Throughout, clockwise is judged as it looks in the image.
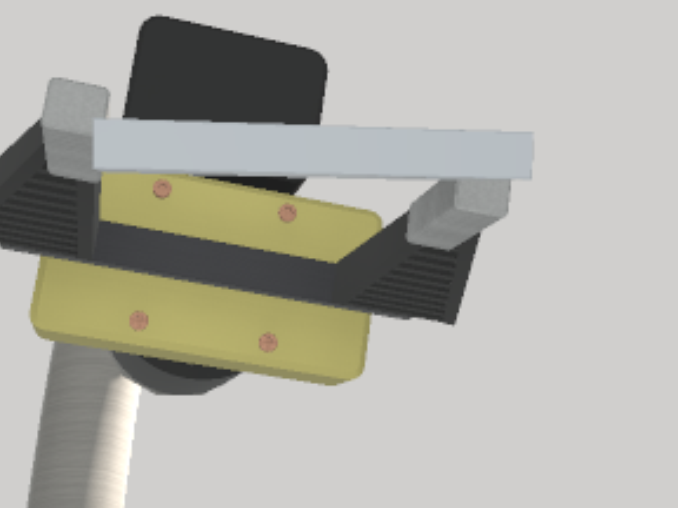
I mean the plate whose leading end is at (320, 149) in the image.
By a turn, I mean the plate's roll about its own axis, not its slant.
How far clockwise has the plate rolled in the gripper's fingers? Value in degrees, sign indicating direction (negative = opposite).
-9.7
